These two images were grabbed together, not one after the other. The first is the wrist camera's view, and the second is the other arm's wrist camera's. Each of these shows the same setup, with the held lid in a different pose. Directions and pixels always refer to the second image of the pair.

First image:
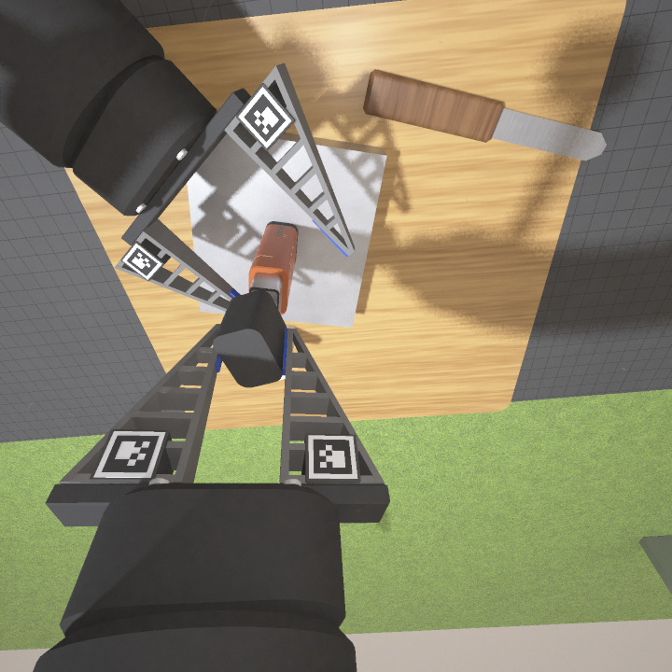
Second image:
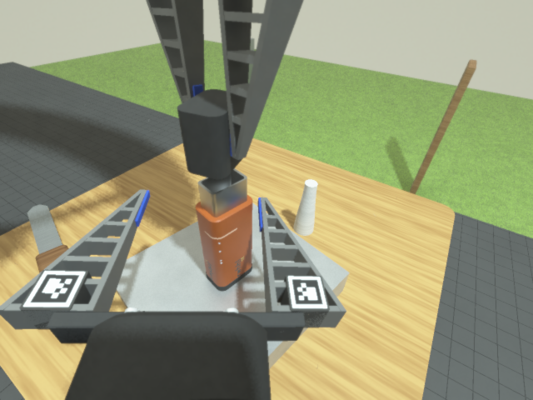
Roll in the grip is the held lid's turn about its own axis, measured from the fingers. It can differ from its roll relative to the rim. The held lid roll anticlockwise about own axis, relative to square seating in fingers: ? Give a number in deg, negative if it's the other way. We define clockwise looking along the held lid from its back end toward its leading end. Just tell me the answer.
25

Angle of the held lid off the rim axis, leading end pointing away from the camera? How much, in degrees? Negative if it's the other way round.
0

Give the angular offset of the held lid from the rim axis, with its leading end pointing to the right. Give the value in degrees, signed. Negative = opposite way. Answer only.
0

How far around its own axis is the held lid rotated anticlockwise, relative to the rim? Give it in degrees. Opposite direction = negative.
25

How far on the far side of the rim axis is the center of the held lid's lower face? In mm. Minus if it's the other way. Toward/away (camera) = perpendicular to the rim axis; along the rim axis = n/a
-1.2

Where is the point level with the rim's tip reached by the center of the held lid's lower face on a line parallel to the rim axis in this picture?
x=219, y=181

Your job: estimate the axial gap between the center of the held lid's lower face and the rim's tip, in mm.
12.4

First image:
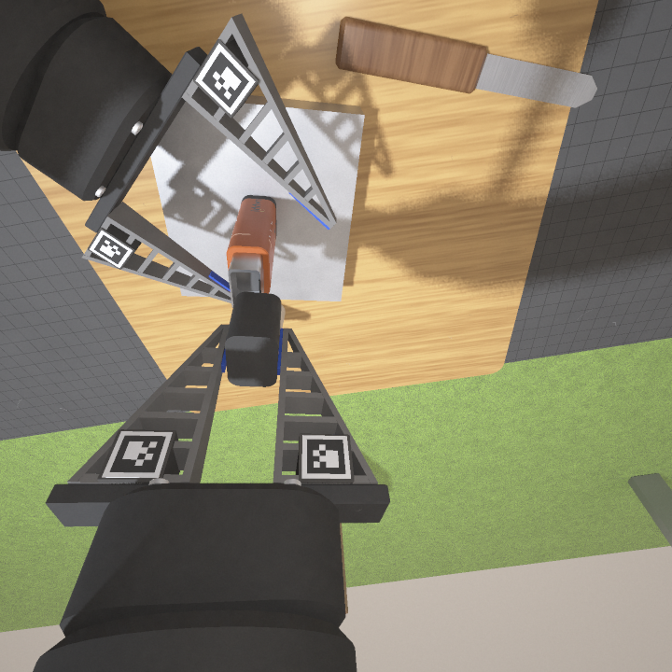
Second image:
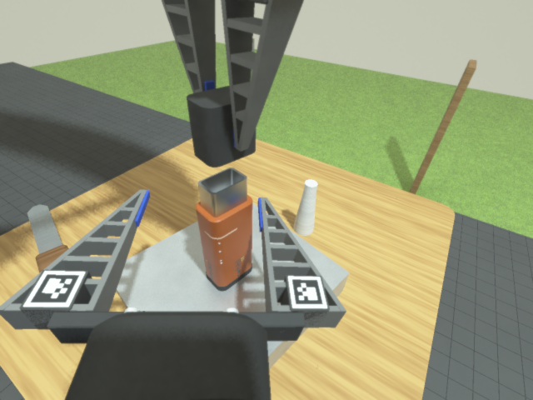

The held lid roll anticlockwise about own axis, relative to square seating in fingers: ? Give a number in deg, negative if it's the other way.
0

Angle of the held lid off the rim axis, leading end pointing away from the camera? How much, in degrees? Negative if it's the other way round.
0

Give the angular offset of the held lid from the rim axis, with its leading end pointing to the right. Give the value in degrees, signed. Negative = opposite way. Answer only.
0

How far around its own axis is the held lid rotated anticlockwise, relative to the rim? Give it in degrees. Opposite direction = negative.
-3

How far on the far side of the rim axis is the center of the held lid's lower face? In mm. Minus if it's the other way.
9.9

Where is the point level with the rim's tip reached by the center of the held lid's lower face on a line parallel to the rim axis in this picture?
x=226, y=169

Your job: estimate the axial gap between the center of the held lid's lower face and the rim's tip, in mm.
11.0

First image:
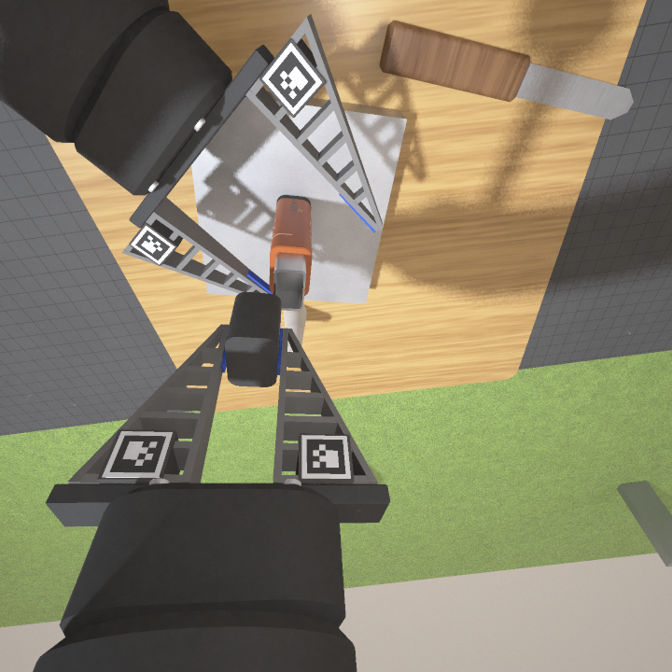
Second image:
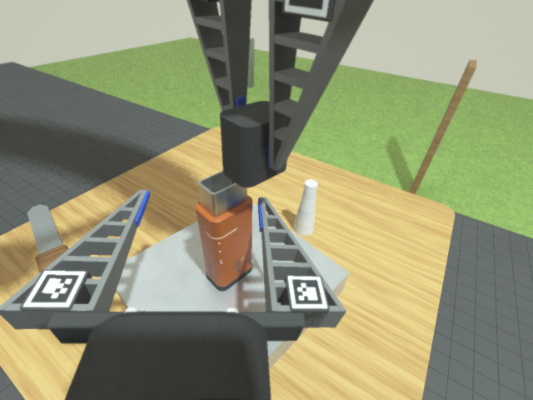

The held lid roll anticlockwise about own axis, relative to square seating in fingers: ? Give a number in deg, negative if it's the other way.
0

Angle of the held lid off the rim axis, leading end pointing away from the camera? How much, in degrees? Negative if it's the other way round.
-1

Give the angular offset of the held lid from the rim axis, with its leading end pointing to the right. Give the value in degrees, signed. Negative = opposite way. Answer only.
-1

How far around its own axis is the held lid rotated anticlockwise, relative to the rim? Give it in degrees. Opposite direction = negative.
-1

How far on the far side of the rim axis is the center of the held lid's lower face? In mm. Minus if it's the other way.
-4.1

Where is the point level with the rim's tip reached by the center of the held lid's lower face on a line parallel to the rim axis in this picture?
x=255, y=183

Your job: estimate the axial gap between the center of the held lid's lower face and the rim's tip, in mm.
8.5
